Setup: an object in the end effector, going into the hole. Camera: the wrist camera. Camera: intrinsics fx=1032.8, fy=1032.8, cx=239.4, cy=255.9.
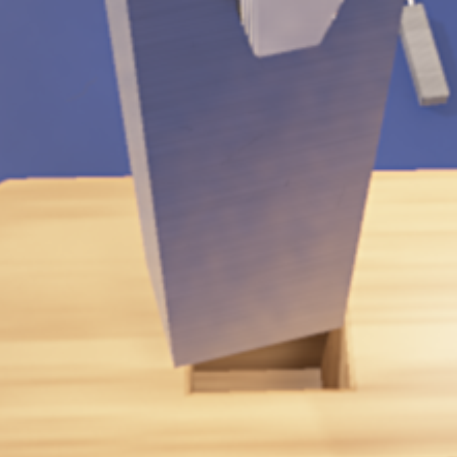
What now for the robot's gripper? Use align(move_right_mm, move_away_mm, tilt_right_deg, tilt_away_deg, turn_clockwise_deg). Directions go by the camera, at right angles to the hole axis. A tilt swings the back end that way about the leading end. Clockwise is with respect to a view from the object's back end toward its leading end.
align(3.8, 0.3, 1, -4, 13)
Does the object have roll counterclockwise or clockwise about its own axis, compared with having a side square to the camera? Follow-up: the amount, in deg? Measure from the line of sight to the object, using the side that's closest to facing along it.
Counterclockwise, 16 degrees
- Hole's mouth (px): (268, 335)
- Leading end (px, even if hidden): (242, 296)
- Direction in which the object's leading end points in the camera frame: [0.00, 0.51, 0.86]
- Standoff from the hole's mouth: 13.3 mm
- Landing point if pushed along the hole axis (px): (240, 334)
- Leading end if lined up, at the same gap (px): (272, 296)
